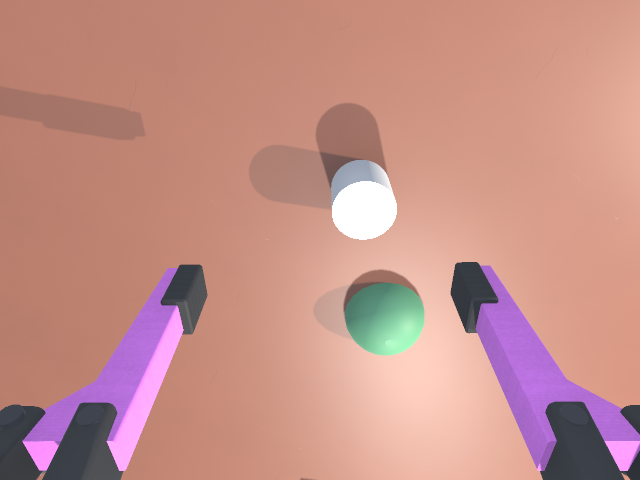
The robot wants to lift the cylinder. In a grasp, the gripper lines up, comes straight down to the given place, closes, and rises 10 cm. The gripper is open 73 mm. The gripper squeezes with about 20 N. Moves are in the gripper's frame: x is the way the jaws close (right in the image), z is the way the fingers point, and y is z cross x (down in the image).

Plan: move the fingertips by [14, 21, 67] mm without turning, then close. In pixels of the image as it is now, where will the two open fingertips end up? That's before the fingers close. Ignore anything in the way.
[277, 230] and [439, 228]

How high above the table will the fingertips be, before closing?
12 mm

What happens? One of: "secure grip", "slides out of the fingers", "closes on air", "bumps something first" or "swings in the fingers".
slides out of the fingers
